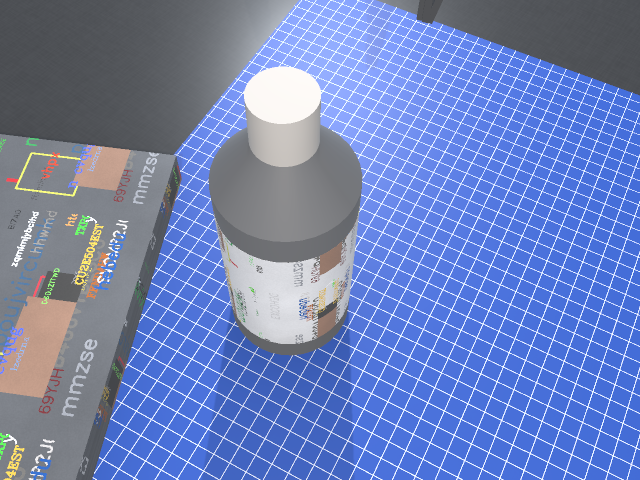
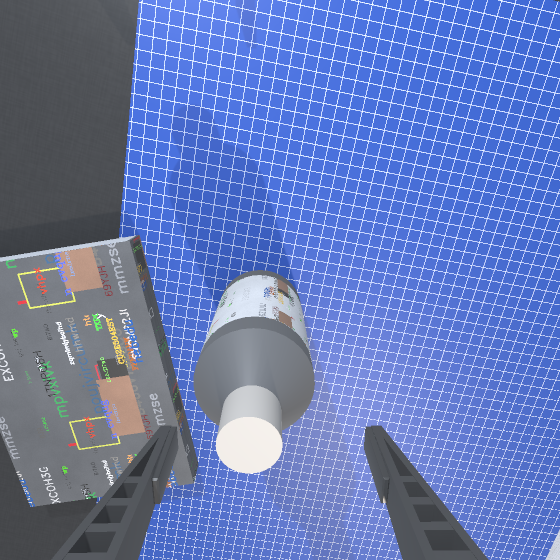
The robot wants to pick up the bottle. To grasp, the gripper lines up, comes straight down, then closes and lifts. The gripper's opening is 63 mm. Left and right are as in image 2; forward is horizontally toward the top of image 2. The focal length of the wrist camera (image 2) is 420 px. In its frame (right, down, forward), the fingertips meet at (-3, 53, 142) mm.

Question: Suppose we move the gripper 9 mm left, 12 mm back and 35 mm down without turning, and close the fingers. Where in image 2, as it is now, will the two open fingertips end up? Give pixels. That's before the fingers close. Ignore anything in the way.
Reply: (177, 408) and (325, 408)

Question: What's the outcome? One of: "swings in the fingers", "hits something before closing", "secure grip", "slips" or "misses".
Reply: slips

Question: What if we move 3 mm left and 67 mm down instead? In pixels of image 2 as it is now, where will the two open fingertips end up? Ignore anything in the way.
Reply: (201, 349) and (329, 349)

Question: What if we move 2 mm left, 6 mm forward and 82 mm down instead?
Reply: (207, 327) and (328, 327)

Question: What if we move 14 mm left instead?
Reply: (136, 437) and (323, 437)

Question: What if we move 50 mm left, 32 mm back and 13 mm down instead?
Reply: (59, 489) and (223, 488)

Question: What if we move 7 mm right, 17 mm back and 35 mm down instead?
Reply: (215, 419) and (361, 419)

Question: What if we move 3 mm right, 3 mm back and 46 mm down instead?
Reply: (207, 377) and (349, 378)

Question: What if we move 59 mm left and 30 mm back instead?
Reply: (15, 511) and (194, 510)
